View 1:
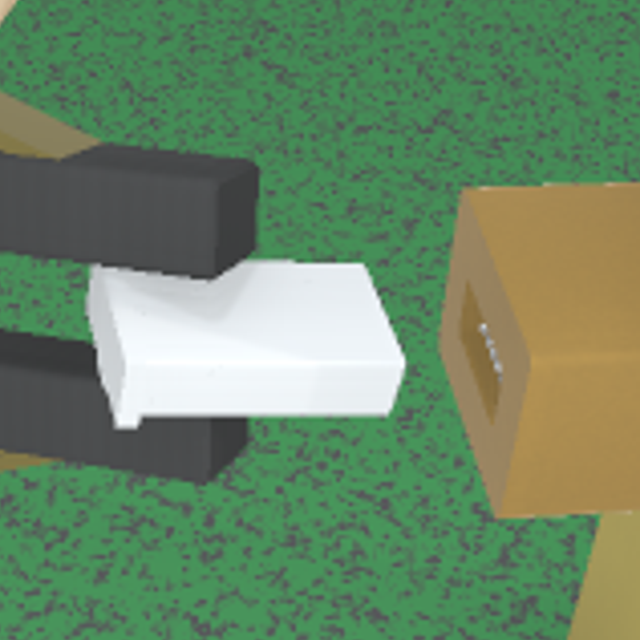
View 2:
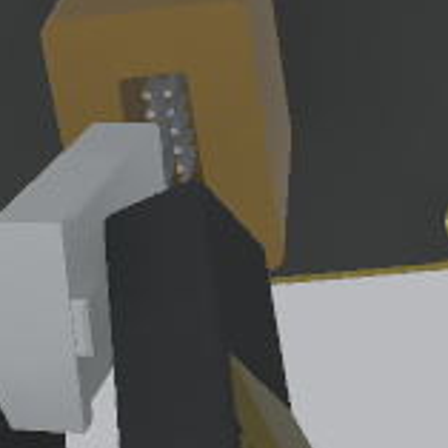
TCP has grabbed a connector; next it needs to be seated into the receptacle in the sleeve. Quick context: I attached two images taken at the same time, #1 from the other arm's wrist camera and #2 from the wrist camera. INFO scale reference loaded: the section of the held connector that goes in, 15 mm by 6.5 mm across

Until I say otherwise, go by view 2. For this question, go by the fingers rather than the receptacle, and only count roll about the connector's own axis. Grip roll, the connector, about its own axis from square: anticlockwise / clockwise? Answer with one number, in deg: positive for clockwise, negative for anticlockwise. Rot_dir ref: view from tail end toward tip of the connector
23
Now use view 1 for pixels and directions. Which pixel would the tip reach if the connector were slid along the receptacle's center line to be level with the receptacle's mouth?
x=481, y=333
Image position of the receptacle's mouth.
x=479, y=351
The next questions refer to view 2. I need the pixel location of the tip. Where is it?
x=132, y=201
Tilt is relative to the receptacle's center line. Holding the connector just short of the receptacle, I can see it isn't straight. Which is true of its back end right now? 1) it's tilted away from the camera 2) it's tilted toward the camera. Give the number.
2
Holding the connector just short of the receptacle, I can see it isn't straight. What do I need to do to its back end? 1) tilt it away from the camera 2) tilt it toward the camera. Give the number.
1
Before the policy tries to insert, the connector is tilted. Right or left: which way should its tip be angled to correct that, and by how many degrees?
Left, 10 degrees
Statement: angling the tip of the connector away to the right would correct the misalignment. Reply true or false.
false
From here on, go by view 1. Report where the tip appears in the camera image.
x=377, y=338
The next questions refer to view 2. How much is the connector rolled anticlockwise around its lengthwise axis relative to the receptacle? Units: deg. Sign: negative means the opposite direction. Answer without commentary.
-3
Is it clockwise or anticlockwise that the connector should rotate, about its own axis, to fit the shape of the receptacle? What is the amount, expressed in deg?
Anticlockwise, 3°
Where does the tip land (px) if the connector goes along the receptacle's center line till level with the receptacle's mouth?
x=146, y=154
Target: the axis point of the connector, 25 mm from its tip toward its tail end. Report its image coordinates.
x=34, y=320
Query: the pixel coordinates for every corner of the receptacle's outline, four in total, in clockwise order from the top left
x=116, y=79, x=185, y=71, x=210, y=215, x=143, y=221
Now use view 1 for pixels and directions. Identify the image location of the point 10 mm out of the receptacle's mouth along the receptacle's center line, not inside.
x=378, y=356
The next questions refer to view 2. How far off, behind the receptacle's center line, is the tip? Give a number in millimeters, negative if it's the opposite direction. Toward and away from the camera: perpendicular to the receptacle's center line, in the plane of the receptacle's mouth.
1.2
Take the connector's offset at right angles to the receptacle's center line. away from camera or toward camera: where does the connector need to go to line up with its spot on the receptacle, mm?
toward camera, 1.2 mm
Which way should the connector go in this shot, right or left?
It should go right.
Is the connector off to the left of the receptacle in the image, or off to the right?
It's off to the left.
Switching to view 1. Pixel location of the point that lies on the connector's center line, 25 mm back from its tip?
x=120, y=335
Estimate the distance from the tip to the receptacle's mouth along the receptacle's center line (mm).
10.2 mm
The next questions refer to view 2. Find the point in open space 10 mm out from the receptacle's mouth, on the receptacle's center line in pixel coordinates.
x=151, y=193
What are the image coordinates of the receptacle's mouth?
x=163, y=148
